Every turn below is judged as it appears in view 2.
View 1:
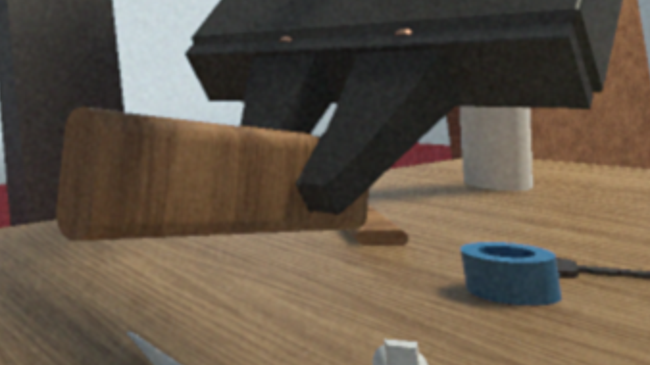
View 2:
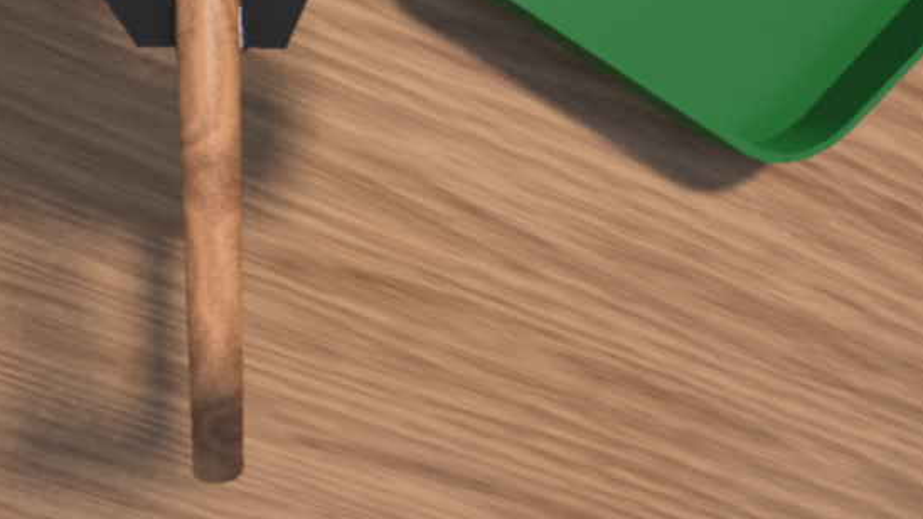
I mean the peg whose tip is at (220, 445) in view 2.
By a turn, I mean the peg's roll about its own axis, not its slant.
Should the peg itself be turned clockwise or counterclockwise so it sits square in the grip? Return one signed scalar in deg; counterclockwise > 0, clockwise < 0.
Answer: -4.1
